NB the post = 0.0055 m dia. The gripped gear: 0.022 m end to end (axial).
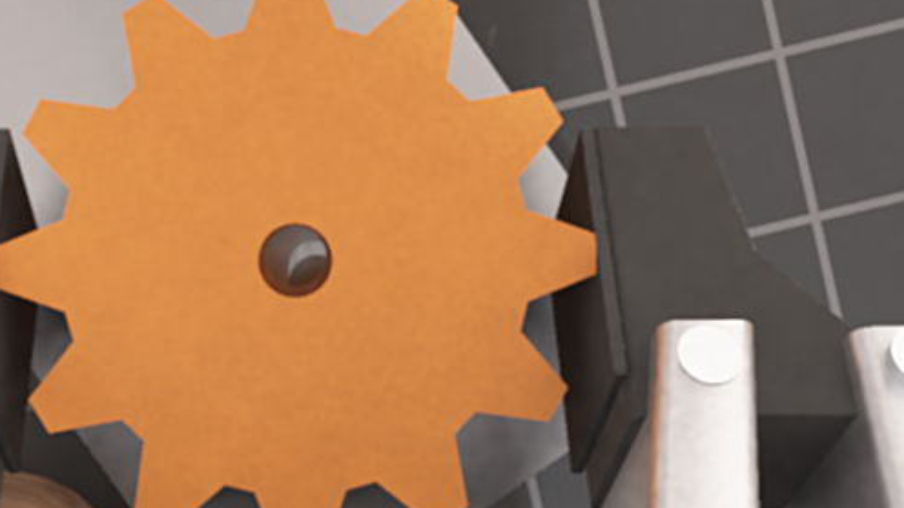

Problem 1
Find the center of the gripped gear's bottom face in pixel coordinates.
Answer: (295, 256)
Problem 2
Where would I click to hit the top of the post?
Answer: (317, 283)
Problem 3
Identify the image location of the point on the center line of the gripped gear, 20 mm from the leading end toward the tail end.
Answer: (295, 260)
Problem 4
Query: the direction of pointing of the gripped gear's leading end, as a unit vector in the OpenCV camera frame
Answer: [0.00, -0.02, 1.00]
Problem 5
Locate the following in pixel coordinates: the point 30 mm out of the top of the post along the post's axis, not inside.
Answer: (324, 312)
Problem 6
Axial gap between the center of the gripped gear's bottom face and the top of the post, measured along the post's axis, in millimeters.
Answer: Hard to tell when looking along the axis: probably 0 to 5 mm. A look from the side would help.
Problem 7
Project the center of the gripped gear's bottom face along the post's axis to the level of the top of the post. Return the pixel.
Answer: (295, 254)
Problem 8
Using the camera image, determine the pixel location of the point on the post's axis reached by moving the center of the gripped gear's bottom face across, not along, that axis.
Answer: (317, 285)
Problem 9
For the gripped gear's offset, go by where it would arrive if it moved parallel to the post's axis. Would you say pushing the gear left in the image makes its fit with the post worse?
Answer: Yes
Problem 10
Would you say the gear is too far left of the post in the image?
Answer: Yes
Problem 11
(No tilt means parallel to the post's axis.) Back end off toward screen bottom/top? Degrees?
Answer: Toward screen top, 2°
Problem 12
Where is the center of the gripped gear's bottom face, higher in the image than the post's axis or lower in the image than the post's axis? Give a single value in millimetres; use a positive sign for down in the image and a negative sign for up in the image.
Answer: -2.7
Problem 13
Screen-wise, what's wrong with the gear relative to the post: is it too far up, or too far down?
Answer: It's too far up on the screen.
